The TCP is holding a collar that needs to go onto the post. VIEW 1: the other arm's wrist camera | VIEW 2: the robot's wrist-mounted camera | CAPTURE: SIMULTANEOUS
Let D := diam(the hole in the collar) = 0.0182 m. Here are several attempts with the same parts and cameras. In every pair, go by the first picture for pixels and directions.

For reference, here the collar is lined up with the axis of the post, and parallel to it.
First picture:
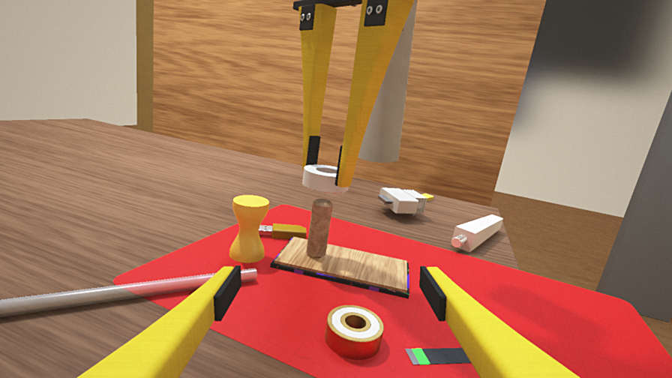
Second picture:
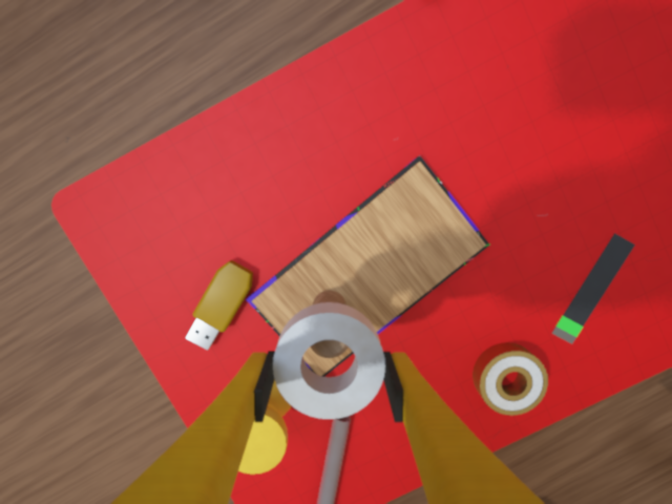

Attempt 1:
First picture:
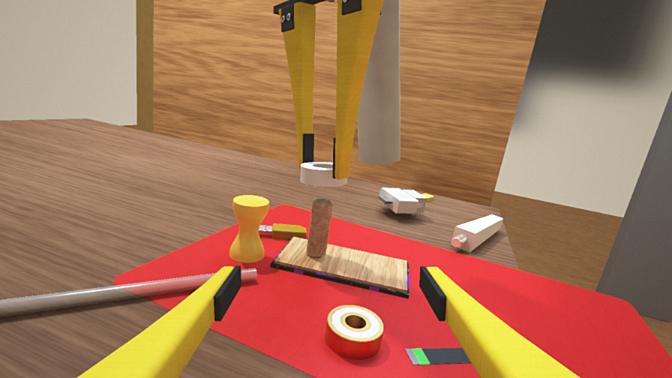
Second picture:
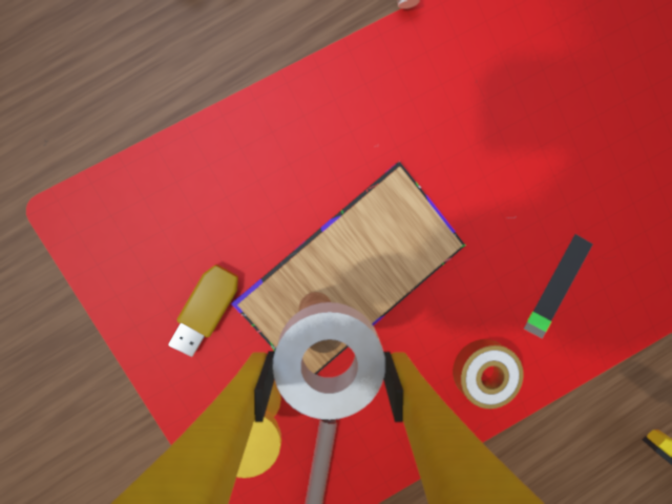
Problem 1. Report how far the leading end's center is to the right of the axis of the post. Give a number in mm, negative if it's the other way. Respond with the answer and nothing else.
-2
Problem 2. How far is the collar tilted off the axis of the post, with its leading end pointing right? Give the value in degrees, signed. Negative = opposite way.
5
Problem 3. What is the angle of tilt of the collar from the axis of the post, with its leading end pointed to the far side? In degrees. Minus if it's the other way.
-2
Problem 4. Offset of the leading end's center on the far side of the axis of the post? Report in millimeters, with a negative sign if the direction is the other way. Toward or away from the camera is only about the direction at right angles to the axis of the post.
-1
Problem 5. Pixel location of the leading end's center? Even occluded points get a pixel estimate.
[323, 181]
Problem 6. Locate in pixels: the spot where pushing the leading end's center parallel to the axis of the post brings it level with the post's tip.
[321, 201]
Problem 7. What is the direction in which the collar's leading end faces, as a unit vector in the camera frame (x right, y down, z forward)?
[-0.05, 0.97, 0.23]

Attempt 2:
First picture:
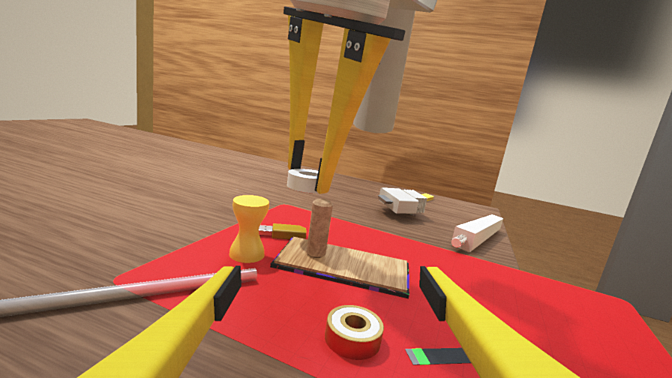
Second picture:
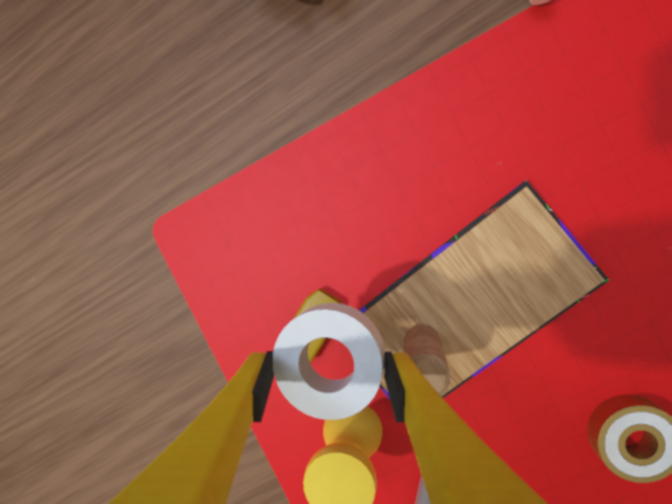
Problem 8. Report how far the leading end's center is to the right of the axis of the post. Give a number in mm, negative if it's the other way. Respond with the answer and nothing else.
-14
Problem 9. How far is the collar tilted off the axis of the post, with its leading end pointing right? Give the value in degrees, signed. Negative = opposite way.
1
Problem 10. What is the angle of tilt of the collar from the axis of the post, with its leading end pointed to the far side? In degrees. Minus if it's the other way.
-2
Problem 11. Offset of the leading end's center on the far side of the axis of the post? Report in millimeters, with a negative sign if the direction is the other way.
29
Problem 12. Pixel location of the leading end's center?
[307, 187]
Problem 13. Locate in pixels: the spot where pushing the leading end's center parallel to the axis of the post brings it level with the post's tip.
[307, 188]
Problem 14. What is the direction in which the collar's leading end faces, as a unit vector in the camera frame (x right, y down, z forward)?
[-0.13, 0.96, 0.23]

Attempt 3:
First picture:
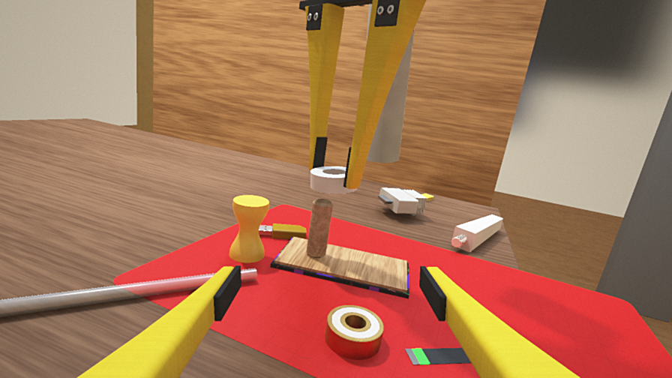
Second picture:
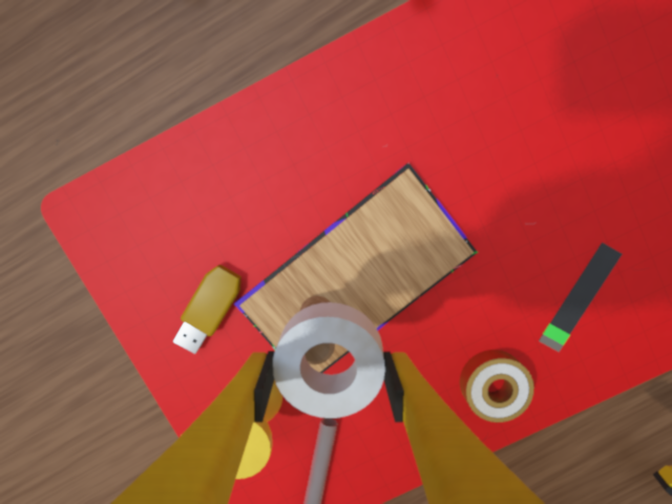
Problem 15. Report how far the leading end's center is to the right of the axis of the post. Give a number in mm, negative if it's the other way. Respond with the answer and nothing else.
7
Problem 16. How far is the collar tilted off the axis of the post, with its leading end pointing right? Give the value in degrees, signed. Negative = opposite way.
6
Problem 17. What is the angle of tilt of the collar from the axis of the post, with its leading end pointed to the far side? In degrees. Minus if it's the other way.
1
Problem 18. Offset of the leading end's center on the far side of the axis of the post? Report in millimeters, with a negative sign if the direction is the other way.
-3
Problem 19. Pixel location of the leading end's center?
[333, 187]
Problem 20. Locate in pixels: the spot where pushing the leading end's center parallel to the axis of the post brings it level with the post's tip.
[331, 203]
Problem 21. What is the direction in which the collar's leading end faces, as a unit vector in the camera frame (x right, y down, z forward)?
[-0.03, 0.96, 0.28]
